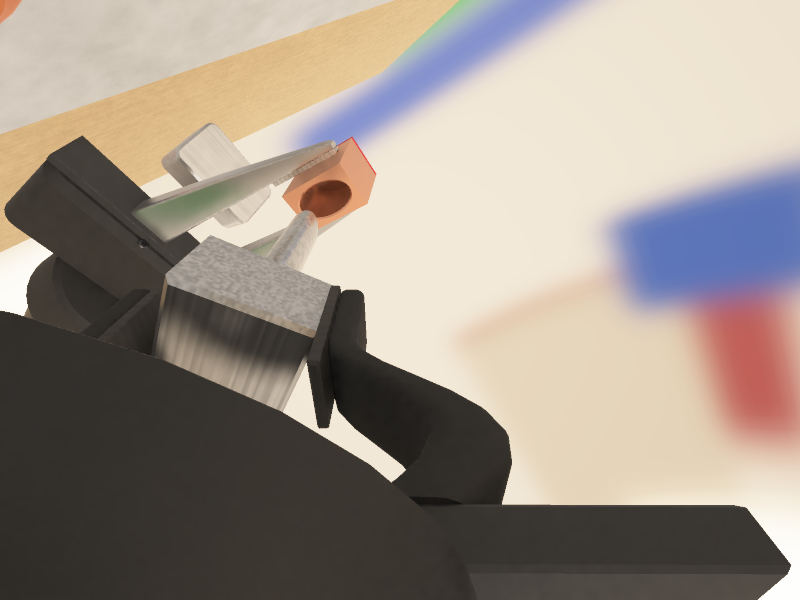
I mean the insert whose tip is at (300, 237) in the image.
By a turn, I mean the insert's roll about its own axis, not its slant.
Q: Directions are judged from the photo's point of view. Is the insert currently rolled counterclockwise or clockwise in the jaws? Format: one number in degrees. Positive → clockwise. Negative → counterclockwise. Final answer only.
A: 26.1
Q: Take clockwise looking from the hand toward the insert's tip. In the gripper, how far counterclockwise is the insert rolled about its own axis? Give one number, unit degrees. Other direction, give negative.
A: -26.1
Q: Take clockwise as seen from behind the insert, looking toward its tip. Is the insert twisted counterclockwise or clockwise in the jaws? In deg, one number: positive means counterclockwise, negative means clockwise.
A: -26.1
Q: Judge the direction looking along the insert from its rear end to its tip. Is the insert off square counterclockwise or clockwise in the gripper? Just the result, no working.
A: Clockwise
